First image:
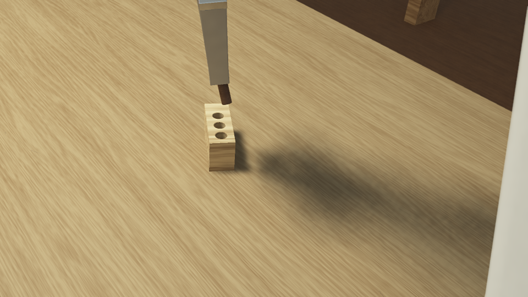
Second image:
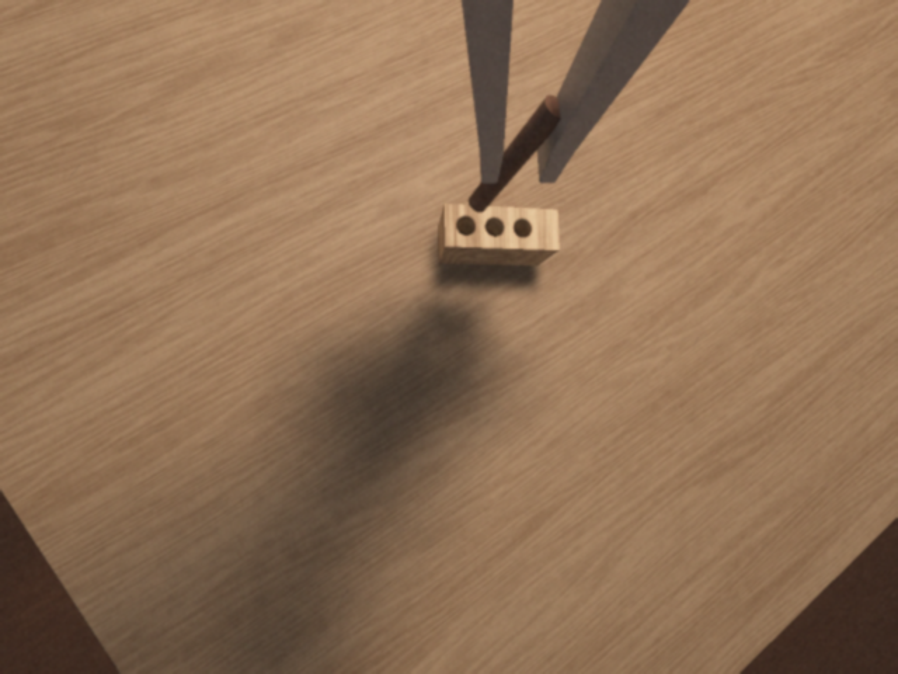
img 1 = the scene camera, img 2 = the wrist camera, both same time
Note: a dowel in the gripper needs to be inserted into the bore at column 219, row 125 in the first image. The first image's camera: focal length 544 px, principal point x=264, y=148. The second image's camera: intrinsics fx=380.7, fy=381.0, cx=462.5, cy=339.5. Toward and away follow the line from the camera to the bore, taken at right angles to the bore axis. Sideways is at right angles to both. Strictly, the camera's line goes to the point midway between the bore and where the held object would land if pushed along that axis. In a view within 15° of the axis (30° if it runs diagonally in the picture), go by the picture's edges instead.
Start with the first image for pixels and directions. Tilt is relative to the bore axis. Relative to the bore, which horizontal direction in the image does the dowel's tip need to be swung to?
Left
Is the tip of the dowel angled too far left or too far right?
Too far right
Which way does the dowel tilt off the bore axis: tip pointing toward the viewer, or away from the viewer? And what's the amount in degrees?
16° toward
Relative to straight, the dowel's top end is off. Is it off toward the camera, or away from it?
away
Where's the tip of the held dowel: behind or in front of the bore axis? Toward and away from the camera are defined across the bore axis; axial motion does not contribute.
In front
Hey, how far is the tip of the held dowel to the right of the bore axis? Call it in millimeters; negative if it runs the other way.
6.0
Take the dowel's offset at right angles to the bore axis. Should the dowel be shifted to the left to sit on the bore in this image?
Yes
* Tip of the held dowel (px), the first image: x=226, y=103
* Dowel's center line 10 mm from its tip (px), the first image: x=224, y=92
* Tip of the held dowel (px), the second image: x=477, y=203
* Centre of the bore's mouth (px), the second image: x=494, y=227
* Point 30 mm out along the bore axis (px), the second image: x=511, y=204
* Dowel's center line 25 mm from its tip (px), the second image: x=506, y=167
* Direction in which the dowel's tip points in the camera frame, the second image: [-0.45, 0.29, 0.85]
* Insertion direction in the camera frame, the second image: [-0.18, 0.08, 0.98]
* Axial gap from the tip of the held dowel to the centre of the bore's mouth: 36.7 mm
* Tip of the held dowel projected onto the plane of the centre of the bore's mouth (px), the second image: x=462, y=232
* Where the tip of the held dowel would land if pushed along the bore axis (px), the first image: x=225, y=136
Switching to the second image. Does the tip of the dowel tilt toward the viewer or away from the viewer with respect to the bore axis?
Toward
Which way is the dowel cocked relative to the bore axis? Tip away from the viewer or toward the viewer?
Toward
